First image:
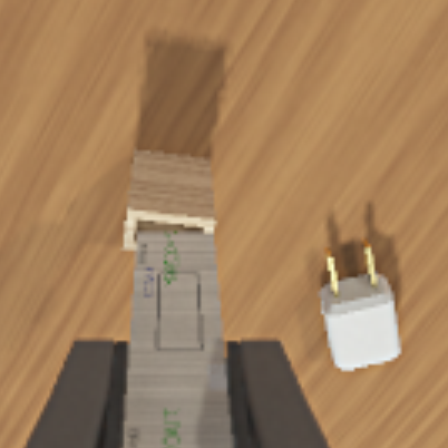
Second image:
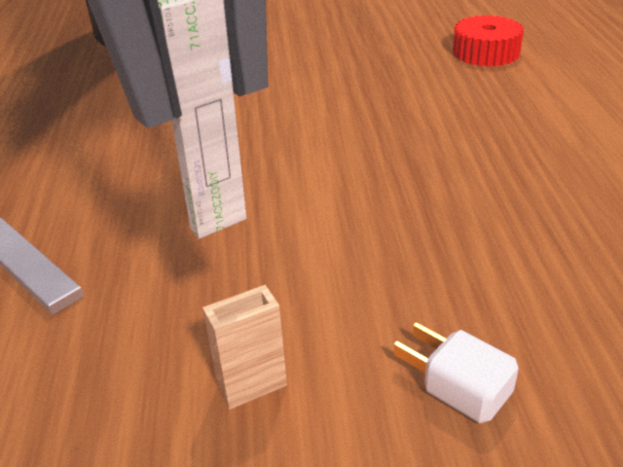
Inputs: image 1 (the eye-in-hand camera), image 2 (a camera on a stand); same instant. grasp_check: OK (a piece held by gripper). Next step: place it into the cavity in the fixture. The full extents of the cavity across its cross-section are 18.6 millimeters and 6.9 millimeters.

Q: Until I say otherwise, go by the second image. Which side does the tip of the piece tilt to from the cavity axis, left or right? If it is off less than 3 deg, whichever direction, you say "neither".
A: neither
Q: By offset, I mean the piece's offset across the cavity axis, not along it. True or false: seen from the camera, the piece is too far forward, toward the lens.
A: False
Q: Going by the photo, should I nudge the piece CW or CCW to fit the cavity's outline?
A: Nudge it 8° CW.
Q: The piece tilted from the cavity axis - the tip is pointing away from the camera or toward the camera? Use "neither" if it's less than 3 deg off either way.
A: neither
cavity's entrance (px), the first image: x=168, y=234
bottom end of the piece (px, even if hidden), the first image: x=175, y=241
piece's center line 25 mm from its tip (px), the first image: x=175, y=299
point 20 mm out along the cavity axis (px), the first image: x=168, y=271
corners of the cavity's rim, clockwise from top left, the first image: x=136, y=219, x=204, y=227, x=200, y=249, x=133, y=241
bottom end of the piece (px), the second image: x=219, y=226
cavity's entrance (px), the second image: x=240, y=306
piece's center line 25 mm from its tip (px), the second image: x=210, y=163
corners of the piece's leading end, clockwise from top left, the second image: x=194, y=231, x=236, y=214, x=242, y=220, x=200, y=238
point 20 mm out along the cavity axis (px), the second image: x=234, y=263
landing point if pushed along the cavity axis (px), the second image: x=228, y=285
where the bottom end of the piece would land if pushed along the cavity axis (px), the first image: x=175, y=193
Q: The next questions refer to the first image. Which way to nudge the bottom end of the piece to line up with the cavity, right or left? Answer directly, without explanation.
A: left
